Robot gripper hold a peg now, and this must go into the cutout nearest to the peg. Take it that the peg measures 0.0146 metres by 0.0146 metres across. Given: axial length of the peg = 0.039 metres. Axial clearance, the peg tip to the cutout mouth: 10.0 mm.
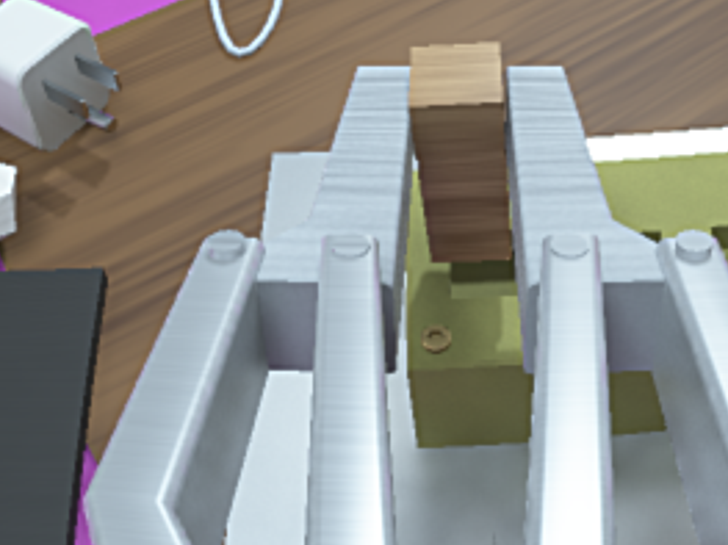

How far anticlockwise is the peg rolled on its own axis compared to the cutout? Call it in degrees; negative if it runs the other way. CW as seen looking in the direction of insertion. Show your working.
Across its bottom, its midline runs from [431, 232] to [510, 228]
Matched to the cutout, that would run from [431, 233] to [510, 227]
So it's rolled about 2° clockwise
=> -2

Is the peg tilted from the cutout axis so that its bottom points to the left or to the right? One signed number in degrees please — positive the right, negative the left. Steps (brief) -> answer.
Bottom at [471, 230]
30 mm back along its center line: [459, 113]
If it were straight, that would be at [466, 113]
The difference has a component of 7.3 px to the left
At about 6.06 px/mm, that's 7.3 / 6.06 = 1.2 mm
Its top leans asin(1.2 / 30) = 2° that way, so its bottom points to the right
=> 2

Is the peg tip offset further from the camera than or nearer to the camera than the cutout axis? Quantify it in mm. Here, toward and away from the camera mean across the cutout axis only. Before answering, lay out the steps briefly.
Bottom at [471, 230], cutout at [491, 263]
Gap along the axis ≈ 10.0 mm
Pushed straight in, it lands at [472, 263]
Its miss has a component of 0.2 px nearer to the camera
Scale that way ≈ 4.01 px/mm
Offset = 0.2 / 4.01 = 0.0 mm
=> 0.0 mm

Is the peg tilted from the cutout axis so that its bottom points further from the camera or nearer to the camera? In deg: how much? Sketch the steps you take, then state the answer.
Bottom at [471, 230]
30 mm back along its center line: [459, 113]
If it were straight, that would be at [466, 113]
The difference has a component of 0.1 px nearer to the camera
At about 4.11 px/mm, that's 0.1 / 4.11 = 0.0 mm
Its top leans asin(0.0 / 30) = 0° that way
=> 0°

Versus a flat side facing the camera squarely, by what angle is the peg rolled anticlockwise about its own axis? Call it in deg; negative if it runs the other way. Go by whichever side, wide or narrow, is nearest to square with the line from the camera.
-4

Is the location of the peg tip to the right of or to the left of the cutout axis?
left
